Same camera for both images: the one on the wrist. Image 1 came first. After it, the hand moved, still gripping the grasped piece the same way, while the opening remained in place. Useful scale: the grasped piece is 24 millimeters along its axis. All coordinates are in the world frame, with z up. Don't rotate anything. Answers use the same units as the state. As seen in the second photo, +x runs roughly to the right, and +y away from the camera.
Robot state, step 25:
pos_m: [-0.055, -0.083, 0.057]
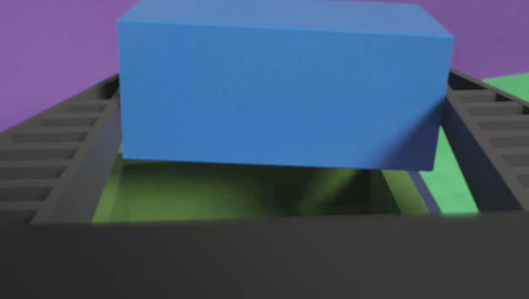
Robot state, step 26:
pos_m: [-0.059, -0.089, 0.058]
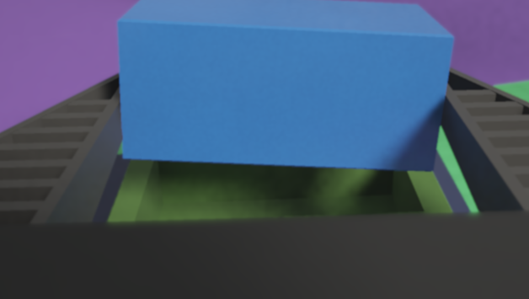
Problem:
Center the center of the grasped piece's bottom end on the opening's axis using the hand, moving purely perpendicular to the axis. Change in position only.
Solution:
[0.000, 0.008, 0.000]

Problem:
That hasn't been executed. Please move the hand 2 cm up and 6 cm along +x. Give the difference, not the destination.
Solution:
[0.060, 0.000, 0.020]

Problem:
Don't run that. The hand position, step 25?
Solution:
[-0.055, -0.083, 0.057]
